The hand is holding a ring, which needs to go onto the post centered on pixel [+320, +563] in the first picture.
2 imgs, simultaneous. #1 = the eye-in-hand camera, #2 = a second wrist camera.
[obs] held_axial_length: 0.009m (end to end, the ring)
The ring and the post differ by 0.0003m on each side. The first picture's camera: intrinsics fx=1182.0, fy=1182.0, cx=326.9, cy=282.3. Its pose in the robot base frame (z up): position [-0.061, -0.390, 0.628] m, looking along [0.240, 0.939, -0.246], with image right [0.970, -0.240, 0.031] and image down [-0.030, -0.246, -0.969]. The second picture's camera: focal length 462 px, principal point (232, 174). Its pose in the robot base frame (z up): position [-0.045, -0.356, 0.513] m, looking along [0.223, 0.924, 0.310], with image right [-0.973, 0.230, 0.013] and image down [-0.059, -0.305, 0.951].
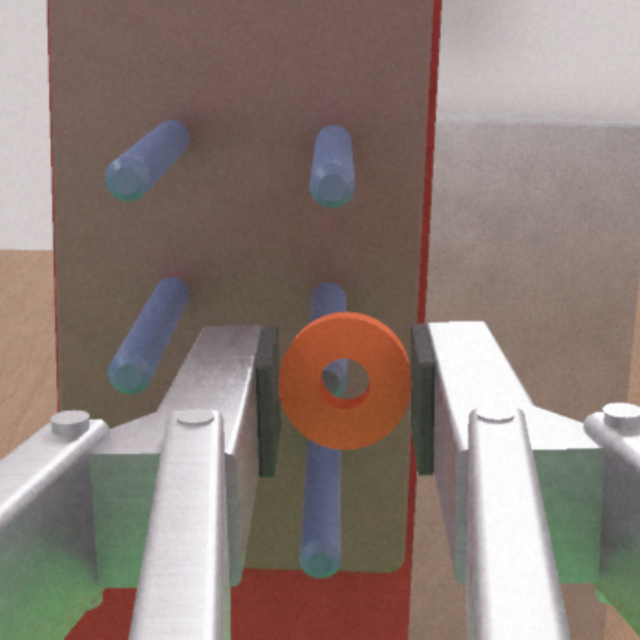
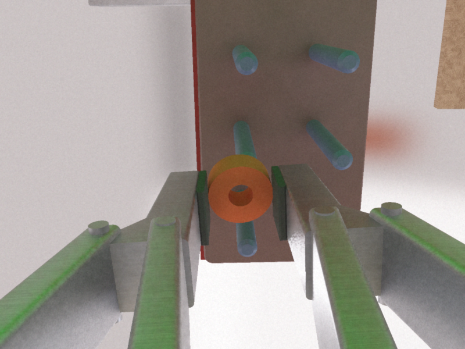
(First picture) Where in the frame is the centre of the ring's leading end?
(346, 375)
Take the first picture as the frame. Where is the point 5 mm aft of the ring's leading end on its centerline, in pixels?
(345, 379)
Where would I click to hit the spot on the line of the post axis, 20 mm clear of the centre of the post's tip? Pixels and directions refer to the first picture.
(318, 621)
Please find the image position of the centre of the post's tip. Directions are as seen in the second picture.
(246, 63)
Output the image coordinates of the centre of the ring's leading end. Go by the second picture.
(238, 181)
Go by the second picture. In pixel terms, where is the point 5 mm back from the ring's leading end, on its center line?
(239, 189)
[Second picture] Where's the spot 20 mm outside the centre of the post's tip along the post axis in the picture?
(250, 69)
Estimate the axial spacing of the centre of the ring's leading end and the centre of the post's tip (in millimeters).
8 mm
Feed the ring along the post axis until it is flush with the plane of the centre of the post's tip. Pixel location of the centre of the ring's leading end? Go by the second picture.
(237, 174)
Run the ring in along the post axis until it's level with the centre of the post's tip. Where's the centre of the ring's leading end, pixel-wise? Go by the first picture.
(346, 360)
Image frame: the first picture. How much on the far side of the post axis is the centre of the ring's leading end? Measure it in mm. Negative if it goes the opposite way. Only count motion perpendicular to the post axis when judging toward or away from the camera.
-39
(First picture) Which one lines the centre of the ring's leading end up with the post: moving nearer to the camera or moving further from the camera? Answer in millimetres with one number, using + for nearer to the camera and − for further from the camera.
-39
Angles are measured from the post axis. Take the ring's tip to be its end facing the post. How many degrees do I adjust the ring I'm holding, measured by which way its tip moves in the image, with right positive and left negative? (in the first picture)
-3°
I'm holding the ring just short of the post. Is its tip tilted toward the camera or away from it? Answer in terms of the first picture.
Away from the camera.
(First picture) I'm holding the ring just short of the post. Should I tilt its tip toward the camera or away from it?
Toward the camera.
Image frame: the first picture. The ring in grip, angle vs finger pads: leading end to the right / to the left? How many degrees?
right, 2 degrees
